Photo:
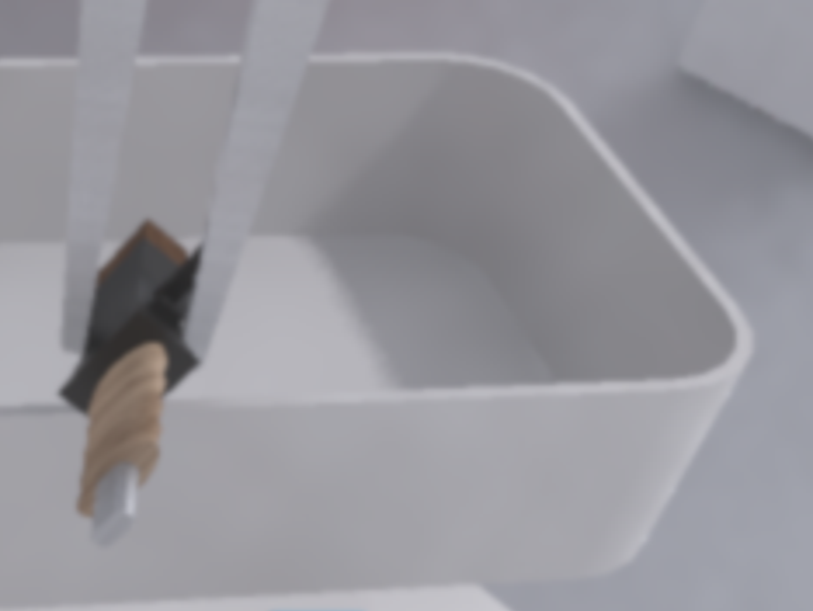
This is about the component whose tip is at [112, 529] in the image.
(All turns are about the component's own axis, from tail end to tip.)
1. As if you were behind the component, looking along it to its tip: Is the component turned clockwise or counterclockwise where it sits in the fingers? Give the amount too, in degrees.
counterclockwise, 31.5 degrees
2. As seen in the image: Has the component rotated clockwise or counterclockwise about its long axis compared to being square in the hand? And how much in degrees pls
clockwise, 31.5 degrees
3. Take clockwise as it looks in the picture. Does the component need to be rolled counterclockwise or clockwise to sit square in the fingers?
counterclockwise
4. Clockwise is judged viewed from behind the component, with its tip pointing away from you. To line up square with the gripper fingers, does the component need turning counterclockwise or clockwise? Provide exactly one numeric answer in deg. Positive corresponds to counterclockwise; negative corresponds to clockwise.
-31.5
